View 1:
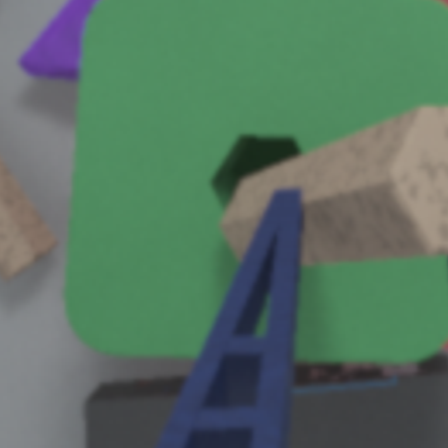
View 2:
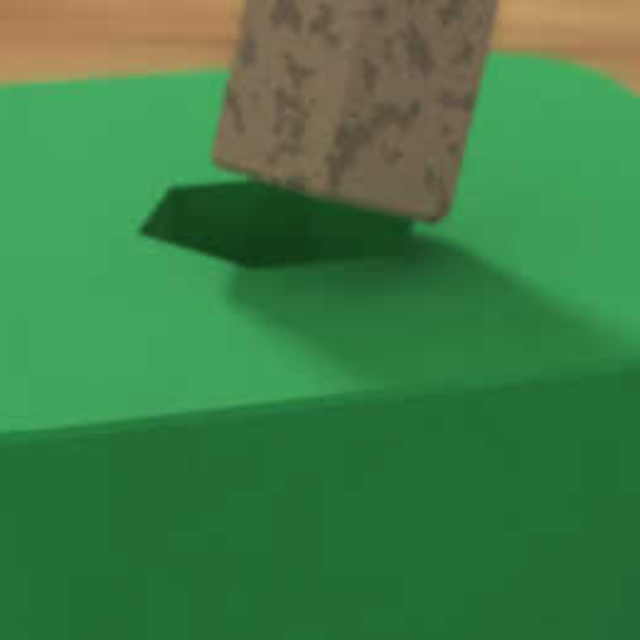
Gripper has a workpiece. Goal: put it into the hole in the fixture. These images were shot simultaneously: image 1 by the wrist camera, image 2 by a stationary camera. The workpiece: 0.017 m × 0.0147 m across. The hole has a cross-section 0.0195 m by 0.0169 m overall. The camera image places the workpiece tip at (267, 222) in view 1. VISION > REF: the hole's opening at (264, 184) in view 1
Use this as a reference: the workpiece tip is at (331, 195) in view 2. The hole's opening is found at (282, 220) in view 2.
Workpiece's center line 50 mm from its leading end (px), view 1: (352, 203)
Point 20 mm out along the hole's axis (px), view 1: (252, 196)
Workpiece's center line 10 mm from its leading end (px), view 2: (366, 39)
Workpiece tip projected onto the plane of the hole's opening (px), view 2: (331, 249)
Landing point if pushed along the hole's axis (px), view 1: (268, 220)

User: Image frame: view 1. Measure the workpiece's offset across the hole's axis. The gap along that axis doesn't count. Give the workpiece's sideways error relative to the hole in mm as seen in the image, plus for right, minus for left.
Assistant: +0.9 mm

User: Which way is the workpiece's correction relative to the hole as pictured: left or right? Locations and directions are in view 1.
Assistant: Left

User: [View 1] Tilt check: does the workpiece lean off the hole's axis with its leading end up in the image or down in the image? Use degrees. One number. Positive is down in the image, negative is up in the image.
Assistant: +10

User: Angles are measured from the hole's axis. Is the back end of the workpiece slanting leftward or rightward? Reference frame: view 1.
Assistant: It slants rightward.

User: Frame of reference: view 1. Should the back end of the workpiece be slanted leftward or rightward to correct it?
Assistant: It should be slanted leftward.

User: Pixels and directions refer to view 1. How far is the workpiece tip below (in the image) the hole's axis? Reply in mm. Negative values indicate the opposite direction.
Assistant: +6.2

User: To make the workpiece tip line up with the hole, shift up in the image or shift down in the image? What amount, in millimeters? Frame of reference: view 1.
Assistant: Up, 6.2 mm

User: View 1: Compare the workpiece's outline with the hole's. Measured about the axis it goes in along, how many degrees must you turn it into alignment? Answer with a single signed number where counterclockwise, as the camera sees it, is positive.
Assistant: -4 degrees

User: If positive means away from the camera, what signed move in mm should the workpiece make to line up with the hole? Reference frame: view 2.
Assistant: +5.5 mm

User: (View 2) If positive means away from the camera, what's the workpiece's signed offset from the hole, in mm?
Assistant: -5.5 mm

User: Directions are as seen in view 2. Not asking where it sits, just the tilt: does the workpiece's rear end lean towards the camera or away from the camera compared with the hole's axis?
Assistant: Away

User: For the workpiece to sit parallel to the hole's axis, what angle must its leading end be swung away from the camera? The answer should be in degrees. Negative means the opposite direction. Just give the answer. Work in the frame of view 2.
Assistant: +16
